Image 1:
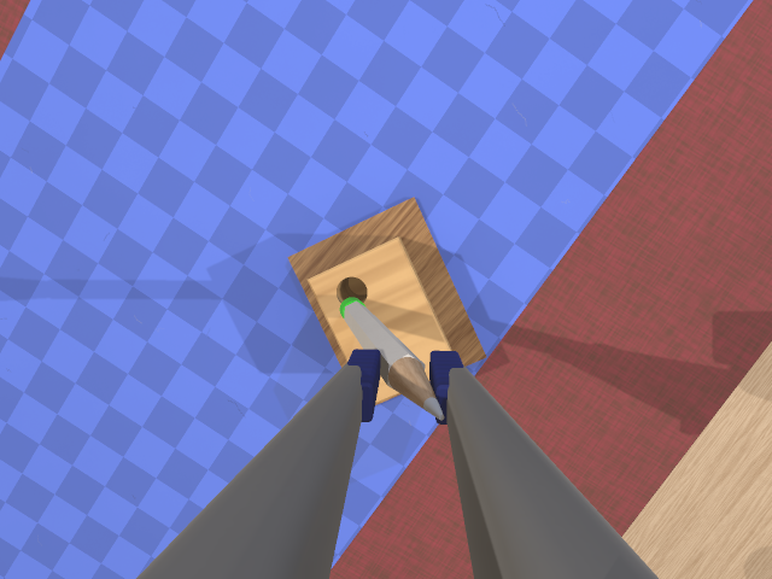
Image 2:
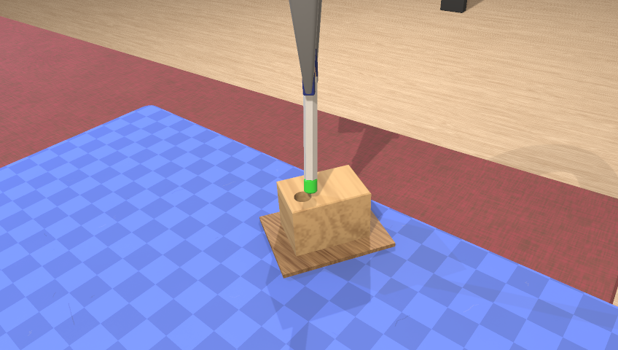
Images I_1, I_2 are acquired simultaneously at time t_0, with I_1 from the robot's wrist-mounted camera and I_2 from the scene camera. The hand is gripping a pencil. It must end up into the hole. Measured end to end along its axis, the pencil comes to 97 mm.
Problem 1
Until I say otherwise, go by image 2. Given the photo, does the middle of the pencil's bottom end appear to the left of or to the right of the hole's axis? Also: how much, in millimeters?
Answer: 5.5 mm right
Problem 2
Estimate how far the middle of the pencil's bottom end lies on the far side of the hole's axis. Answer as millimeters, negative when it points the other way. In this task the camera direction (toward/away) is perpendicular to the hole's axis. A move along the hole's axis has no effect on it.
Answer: -0.6
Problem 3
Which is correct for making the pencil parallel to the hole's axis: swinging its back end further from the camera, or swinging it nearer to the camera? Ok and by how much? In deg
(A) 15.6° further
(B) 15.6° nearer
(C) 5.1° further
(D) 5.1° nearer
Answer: B
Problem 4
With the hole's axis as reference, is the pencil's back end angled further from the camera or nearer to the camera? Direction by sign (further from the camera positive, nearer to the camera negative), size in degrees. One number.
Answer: 15.6
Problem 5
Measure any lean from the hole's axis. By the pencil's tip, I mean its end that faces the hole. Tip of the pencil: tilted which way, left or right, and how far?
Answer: 3.1° to the left
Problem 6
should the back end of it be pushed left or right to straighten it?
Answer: left
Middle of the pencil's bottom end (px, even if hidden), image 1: (351, 308)
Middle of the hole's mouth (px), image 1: (351, 292)
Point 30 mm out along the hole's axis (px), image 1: (339, 305)
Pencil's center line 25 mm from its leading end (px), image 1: (362, 322)
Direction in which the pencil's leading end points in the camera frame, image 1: [-0.23, -0.14, 0.96]
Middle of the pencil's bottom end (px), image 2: (310, 191)
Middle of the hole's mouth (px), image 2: (302, 196)
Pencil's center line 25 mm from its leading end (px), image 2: (310, 156)
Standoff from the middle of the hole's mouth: 4.0 mm
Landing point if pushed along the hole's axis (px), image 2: (310, 196)
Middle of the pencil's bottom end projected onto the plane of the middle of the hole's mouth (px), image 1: (352, 306)
